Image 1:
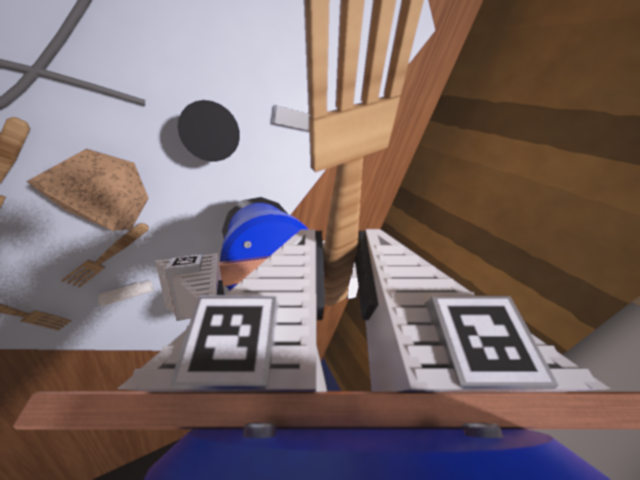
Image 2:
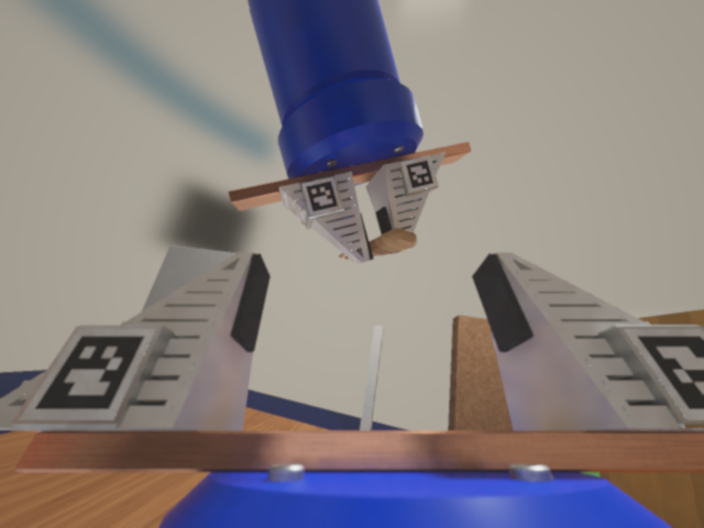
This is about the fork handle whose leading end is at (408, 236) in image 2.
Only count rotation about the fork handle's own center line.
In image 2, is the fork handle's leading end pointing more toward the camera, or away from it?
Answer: toward

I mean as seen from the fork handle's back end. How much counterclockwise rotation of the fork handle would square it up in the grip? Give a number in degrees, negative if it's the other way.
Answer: -29.3
